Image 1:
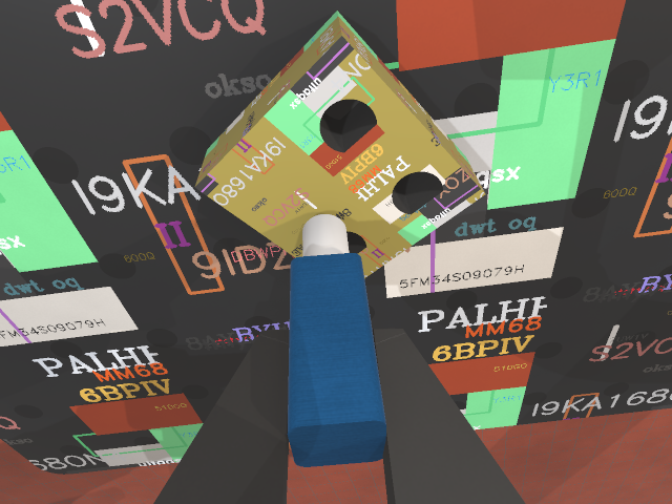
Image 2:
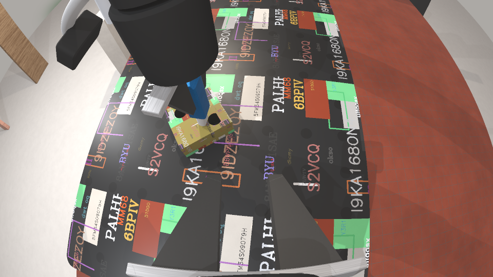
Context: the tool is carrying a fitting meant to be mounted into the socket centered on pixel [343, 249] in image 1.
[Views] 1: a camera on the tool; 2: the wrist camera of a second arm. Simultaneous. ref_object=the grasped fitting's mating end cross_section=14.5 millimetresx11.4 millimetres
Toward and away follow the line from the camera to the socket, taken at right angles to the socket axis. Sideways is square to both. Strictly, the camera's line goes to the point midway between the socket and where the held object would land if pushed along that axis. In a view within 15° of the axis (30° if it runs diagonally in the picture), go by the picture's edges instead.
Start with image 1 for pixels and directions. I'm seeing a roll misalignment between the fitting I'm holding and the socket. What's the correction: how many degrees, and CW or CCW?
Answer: 41° CCW

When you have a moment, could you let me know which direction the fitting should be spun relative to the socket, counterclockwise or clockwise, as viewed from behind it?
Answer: Counterclockwise

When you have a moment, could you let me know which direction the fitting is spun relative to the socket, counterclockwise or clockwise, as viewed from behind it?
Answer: Clockwise

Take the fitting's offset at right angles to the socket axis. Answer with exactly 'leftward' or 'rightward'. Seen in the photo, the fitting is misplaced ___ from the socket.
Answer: leftward

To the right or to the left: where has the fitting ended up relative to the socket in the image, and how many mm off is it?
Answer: To the left, 6.0 mm

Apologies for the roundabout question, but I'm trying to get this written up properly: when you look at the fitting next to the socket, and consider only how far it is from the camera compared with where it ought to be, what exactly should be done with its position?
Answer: Move it farther from the camera

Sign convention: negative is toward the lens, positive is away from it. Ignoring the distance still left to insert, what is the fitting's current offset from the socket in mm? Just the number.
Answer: -11.4
